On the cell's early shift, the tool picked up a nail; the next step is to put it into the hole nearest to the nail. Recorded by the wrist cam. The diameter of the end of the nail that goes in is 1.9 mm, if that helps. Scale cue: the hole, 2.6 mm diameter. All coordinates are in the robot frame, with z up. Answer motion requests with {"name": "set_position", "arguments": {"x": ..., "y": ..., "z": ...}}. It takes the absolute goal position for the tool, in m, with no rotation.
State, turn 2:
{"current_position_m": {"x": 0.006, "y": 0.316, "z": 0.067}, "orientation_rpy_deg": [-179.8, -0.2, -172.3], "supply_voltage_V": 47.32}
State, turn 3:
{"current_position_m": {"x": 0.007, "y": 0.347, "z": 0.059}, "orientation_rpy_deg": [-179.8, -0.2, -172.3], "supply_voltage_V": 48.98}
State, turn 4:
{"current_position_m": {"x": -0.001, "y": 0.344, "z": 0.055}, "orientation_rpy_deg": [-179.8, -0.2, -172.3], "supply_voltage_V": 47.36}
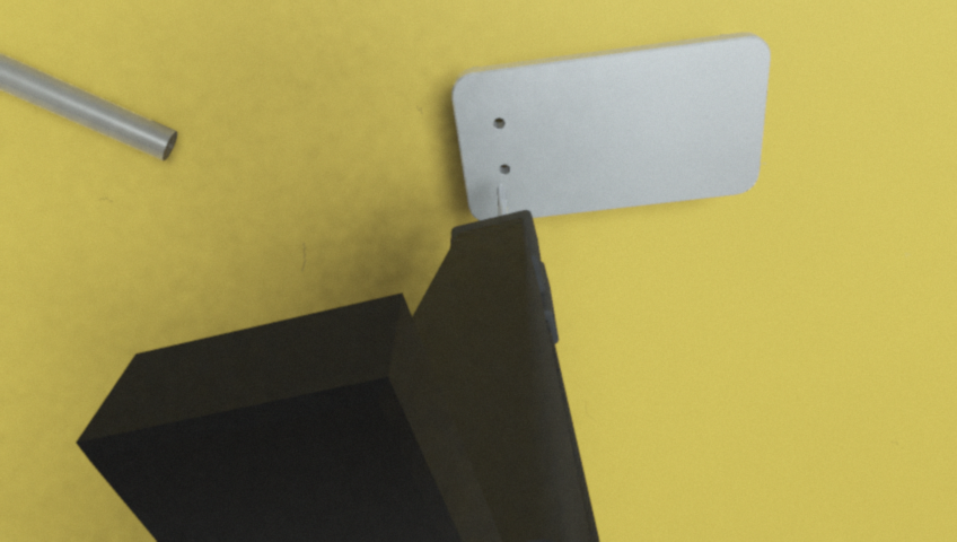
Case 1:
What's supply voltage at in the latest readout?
47.36 V

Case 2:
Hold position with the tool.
{"name": "set_position", "arguments": {"x": -0.001, "y": 0.344, "z": 0.055}}
